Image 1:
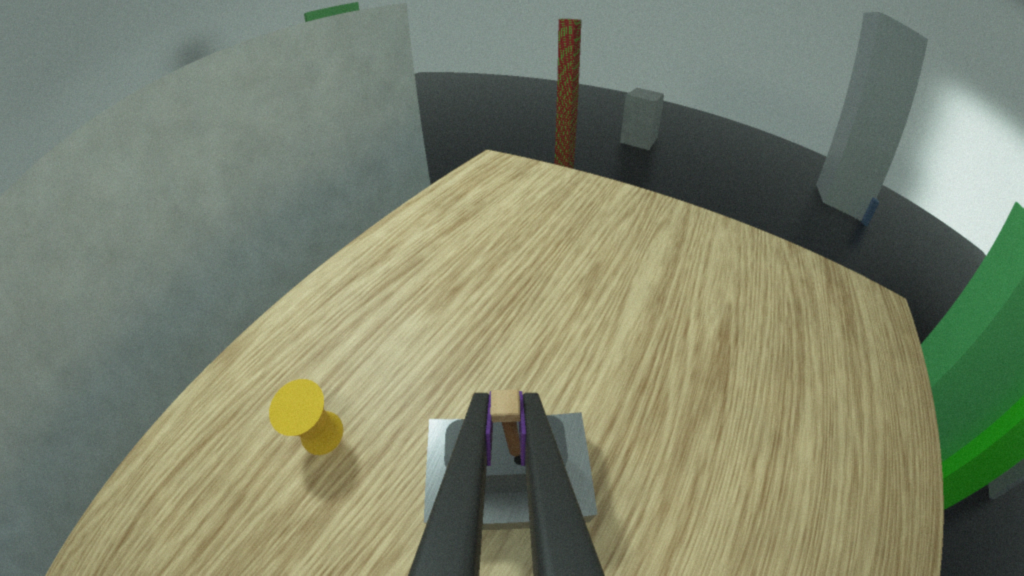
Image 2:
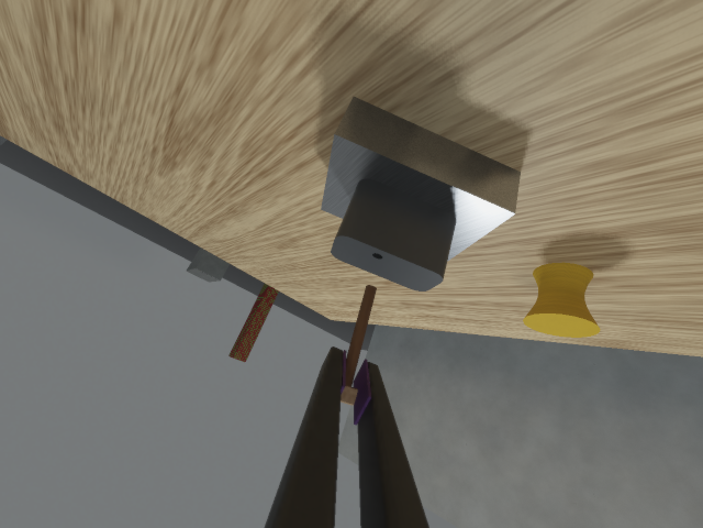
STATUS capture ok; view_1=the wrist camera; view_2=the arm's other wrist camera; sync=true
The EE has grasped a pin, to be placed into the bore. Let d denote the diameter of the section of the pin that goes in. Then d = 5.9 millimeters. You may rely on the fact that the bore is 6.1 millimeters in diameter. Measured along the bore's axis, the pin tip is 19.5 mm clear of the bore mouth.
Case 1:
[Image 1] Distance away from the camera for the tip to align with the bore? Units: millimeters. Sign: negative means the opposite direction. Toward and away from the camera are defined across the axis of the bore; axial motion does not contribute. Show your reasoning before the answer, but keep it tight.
Image 1: tip at (515, 450), bore at (519, 459)
Image 2: tip at (371, 287), bore at (377, 256)
Let g be the gap along the axis, d the offset away from image 1's camera, and s the offset to the right in image 1
s ≈ -2.0 mm
In image 1 it looks 4.5 mm out along the axis: 0.32 g + 0.95 d + 0.01 s = 4.5
In image 2 it looks 16.8 mm out along the axis: 0.89 g + 0.44 d - 0.08 s = 16.8
Solving: g = 19.6 mm, d = -1.8 mm
Answer: 1.8
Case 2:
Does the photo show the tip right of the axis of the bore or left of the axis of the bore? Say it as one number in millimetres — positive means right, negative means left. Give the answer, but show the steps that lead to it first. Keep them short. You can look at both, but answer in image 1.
Tip at (515, 450), bore at (519, 459)
Gap along the axis ≈ 19.5 mm
Pushed straight in, it lands at (515, 463)
Its miss has a component of 3.8 px left
Scale that way ≈ 1.9 px/mm
Offset = 3.8 / 1.9 = 2.0 mm
Answer: -2.0
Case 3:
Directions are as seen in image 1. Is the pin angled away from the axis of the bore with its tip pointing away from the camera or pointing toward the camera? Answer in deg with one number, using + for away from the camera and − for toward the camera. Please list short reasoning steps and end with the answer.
If it were straight, the pin would be seen about 20° from end-on
It's seen about 18° from end-on
Its tail end leans 20 - 18 = 2° toward the camera, so its tip points away from the camera
Answer: 2
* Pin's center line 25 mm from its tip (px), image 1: (511, 433)
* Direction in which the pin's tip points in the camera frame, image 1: [0.07, 0.68, 0.73]
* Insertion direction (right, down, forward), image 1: [0.02, 0.72, 0.70]
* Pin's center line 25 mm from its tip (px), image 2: (359, 332)
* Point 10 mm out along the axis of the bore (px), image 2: (372, 271)
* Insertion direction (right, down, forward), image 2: [0.32, -0.87, 0.38]
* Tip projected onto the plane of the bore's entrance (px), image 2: (381, 256)
